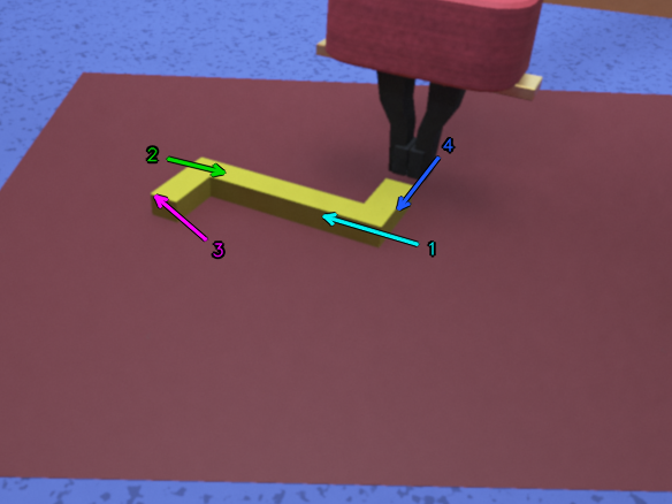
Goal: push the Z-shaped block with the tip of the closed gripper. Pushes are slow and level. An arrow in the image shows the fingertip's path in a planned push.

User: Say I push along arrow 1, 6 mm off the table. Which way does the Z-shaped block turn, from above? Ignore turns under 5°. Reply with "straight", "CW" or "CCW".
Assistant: straight
